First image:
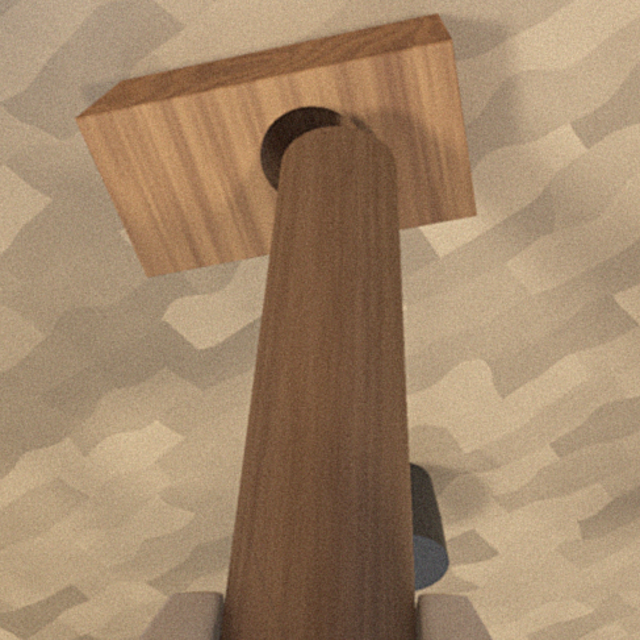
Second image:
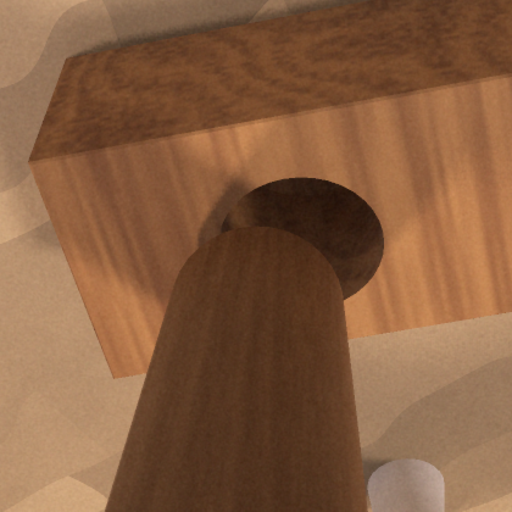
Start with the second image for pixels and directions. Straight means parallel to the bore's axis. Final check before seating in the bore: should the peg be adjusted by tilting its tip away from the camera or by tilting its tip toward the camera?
It should be adjusted by tilting its tip 20° toward the camera.
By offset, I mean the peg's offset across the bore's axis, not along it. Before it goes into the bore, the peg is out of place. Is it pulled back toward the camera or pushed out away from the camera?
Pushed out
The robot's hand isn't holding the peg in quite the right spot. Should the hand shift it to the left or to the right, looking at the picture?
It should shift it to the right.
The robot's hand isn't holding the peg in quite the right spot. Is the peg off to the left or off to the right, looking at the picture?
It's off to the left.
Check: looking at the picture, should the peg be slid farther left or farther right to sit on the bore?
Farther right
